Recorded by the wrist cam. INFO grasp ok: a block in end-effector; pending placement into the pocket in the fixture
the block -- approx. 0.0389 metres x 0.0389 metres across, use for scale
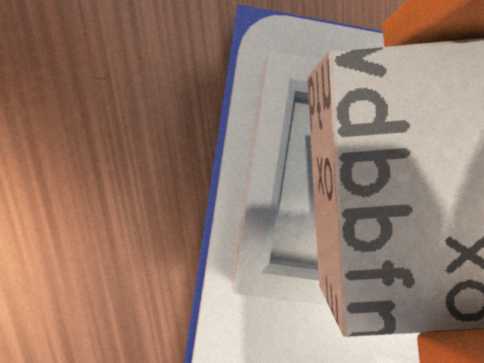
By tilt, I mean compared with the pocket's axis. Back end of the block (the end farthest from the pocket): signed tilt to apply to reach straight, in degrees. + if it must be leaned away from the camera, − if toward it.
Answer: 6.6°
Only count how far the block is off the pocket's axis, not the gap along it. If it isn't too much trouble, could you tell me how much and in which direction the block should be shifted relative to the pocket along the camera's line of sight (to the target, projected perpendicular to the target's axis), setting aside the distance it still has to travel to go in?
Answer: 1 mm toward the camera
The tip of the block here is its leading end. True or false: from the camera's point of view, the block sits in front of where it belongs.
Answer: False
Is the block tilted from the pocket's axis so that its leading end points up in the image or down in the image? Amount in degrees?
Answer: up, 5.6°
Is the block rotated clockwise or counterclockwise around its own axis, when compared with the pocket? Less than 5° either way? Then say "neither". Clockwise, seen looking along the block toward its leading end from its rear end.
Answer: counterclockwise
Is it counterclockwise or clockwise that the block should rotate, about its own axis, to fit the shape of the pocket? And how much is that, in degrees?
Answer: clockwise, 13.2°
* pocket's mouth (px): [369, 190]
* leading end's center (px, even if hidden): [419, 176]
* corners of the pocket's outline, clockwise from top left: [297, 88], [465, 117], [439, 287], [270, 265]
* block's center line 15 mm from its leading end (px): [464, 185]
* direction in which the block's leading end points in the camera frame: [0.04, -0.11, 0.99]
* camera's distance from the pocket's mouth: 9.4 cm
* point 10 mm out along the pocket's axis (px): [390, 191]
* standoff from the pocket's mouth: 19 mm
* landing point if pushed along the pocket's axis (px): [374, 176]
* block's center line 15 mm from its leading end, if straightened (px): [476, 175]
